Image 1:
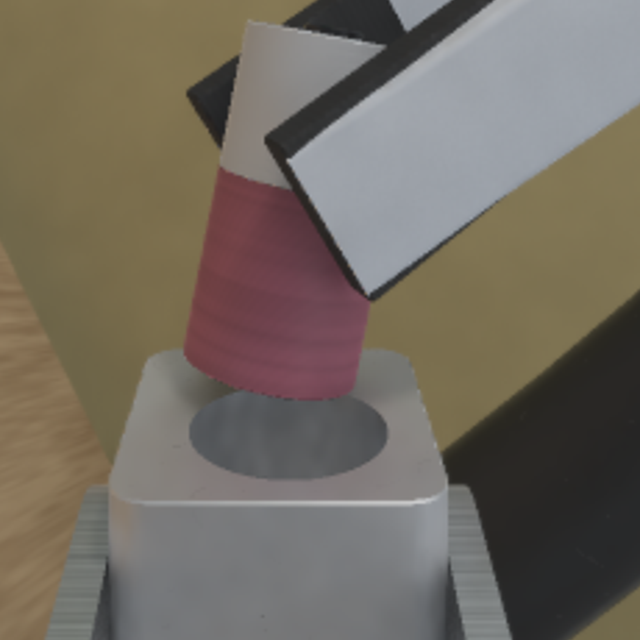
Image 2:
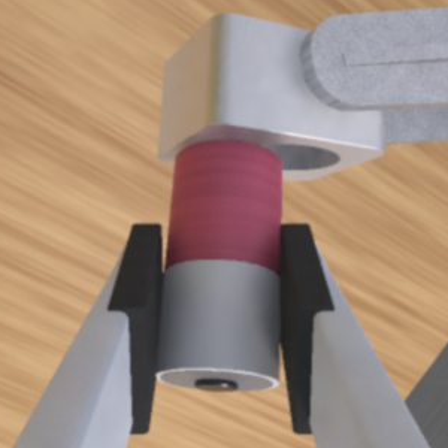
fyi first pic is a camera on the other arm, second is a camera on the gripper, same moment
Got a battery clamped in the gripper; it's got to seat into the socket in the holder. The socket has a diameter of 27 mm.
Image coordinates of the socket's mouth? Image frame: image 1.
[288, 428]
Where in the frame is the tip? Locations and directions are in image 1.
[268, 366]
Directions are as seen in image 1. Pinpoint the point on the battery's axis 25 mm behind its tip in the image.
[300, 201]
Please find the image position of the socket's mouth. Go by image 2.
[285, 158]
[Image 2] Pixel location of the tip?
[228, 163]
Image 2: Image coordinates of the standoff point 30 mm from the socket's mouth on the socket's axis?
[282, 283]
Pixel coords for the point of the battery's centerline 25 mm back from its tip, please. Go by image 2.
[223, 264]
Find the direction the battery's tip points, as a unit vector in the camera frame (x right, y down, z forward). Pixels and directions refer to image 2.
[0.06, -0.86, 0.50]
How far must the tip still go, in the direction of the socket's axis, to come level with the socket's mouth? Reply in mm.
3 mm
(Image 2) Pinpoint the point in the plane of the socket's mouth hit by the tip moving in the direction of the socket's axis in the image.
[229, 152]
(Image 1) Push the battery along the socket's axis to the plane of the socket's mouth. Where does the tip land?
[268, 384]
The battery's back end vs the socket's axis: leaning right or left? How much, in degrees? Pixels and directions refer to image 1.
11° right
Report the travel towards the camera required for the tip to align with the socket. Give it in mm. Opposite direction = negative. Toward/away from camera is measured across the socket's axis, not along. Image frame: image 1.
14
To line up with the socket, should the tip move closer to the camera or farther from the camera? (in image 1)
closer
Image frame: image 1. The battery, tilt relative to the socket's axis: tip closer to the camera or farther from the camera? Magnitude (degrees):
5° closer
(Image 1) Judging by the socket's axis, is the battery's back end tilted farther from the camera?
yes
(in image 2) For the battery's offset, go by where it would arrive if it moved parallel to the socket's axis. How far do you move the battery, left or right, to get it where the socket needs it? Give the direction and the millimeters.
14 mm right
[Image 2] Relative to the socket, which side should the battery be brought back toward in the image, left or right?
Right
